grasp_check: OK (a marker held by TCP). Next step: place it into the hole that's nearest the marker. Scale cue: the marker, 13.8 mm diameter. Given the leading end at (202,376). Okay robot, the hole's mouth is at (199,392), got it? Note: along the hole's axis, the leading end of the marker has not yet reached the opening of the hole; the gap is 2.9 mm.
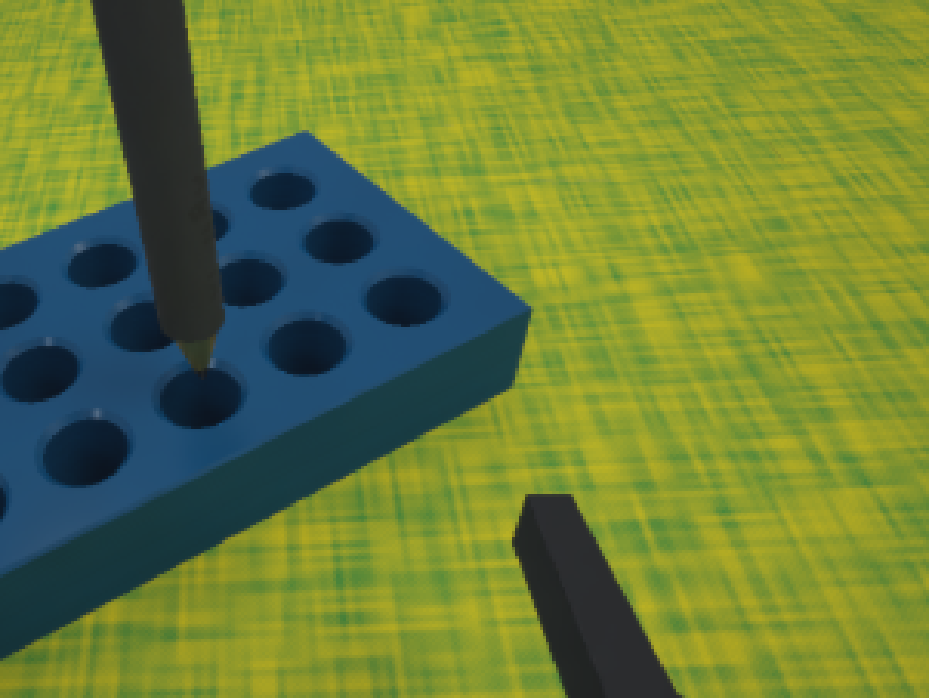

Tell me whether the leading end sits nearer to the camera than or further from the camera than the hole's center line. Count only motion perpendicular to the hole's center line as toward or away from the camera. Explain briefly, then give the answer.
Leading end at (202,376), hole at (199,392)
Gap along the axis ≈ 2.9 mm
Pushed straight in, it lands at (204,385)
Its miss has a component of 5.9 px further from the camera
Scale that way ≈ 3.23 px/mm
Offset = 5.9 / 3.23 = 1.8 mm
Final answer: further
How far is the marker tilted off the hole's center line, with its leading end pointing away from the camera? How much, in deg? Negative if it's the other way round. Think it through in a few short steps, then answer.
Leading end at (202,376)
50 mm back along its center line: (169,184)
If it were straight, that would be at (169,184)
The difference has a component of 0.0 px nearer to the camera
At about 3.18 px/mm, that's 0.0 / 3.18 = 0.0 mm
Its back end leans asin(0.0 / 50) = 0° that way
Final answer: 0
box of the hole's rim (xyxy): [158, 362, 240, 424]
